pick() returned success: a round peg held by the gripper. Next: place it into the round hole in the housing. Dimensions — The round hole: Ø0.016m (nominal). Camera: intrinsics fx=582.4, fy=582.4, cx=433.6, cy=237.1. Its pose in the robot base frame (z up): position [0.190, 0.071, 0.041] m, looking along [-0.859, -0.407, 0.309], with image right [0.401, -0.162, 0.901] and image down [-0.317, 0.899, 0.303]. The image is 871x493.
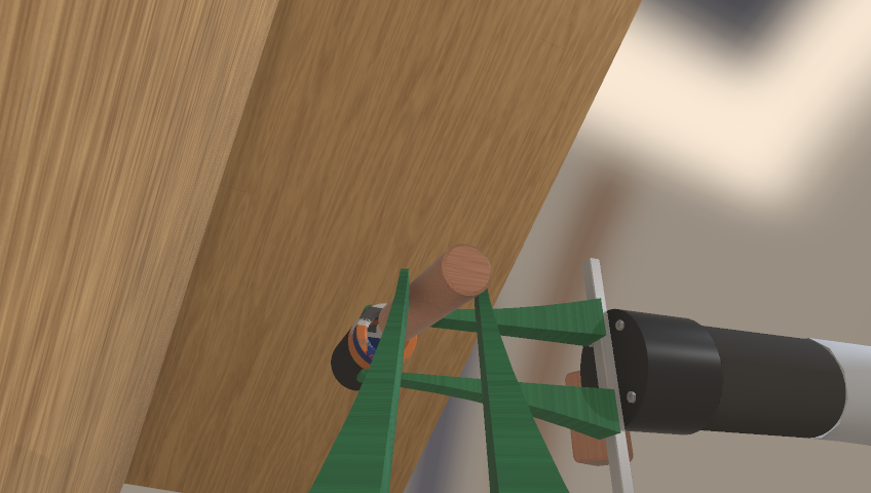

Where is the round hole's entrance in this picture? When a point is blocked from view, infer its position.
(387, 332)
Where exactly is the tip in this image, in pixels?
(397, 322)
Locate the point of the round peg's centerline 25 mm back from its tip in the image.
(421, 304)
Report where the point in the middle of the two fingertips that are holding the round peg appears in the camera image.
(442, 283)
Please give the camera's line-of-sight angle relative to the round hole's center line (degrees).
26°
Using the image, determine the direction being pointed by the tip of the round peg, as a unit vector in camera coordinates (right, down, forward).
[-0.37, 0.36, 0.86]
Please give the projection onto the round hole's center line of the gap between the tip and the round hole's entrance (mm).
25 mm
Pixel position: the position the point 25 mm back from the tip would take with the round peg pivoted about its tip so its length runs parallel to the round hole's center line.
(421, 297)
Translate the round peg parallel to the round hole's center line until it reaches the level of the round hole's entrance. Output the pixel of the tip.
(378, 342)
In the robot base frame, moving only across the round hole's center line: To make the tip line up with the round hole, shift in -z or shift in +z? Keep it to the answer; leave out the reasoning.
+z
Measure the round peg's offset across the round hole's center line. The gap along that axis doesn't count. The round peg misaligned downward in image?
Yes
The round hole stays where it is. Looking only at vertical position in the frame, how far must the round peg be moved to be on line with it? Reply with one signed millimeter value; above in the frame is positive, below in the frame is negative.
+5 mm
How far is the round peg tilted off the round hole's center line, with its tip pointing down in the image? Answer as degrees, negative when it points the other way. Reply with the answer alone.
-5
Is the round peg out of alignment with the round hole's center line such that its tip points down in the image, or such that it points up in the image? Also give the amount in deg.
Up, 5°
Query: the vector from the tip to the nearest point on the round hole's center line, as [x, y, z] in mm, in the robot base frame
[-0.5, -5.0, 3.2]
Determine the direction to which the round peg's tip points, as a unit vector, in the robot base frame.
[-1.00, 0.04, 0.04]
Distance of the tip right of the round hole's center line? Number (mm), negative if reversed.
-4
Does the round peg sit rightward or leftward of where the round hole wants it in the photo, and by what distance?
Leftward, 4 mm
